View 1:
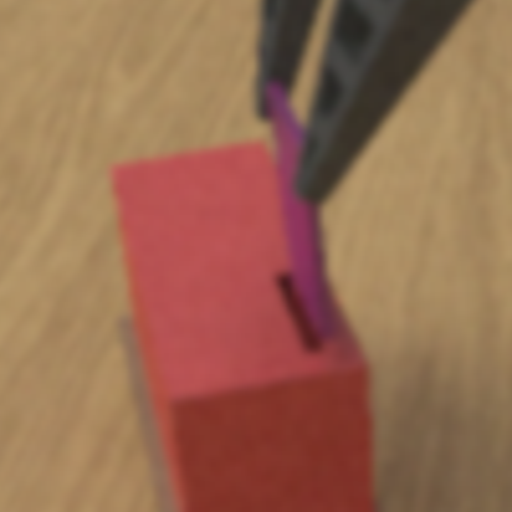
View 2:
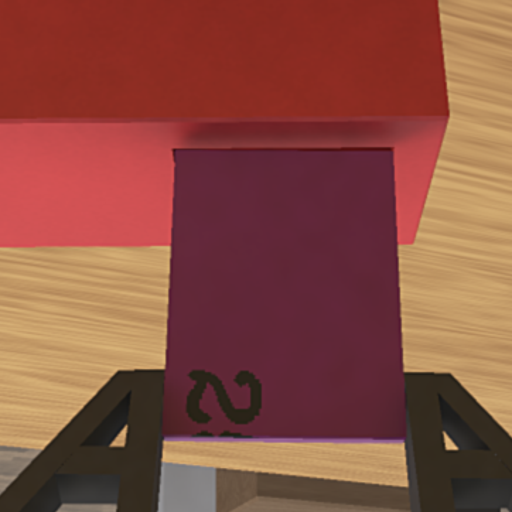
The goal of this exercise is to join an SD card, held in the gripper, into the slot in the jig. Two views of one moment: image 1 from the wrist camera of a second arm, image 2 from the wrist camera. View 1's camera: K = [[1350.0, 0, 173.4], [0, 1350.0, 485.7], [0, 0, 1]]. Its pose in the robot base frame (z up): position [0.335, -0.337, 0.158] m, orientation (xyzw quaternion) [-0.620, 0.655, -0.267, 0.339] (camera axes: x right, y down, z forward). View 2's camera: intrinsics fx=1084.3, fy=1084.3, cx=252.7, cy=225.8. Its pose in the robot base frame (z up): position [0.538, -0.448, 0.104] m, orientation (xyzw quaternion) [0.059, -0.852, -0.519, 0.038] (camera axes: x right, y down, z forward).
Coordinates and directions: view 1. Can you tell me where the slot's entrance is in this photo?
(297, 311)

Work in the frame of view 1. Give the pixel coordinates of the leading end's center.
(312, 302)

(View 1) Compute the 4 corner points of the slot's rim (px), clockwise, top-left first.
(272, 274), (290, 271), (325, 351), (305, 354)

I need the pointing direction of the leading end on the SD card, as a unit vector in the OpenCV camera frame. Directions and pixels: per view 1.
[0.17, 0.77, 0.62]

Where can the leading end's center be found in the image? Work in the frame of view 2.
(284, 153)

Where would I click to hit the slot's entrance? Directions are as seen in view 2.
(282, 154)

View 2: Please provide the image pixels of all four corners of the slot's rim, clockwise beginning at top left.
(171, 148), (394, 147), (391, 161), (173, 162)

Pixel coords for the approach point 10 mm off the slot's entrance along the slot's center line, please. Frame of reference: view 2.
(284, 233)

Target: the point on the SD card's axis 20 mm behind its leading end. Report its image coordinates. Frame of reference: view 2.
(284, 325)

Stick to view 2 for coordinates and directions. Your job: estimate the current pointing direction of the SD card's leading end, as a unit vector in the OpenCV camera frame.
[0.01, -0.91, 0.41]

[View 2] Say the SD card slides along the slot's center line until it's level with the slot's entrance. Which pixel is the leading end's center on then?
(283, 143)

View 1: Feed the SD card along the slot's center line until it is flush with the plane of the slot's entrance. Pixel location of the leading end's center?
(312, 309)

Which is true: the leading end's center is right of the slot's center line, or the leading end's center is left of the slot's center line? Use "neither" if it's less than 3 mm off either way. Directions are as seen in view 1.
neither

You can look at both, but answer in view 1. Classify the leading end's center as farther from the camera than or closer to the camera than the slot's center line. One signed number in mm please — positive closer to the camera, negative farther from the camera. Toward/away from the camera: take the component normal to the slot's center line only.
-0.4

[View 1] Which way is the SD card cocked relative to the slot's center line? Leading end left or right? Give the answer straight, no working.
right
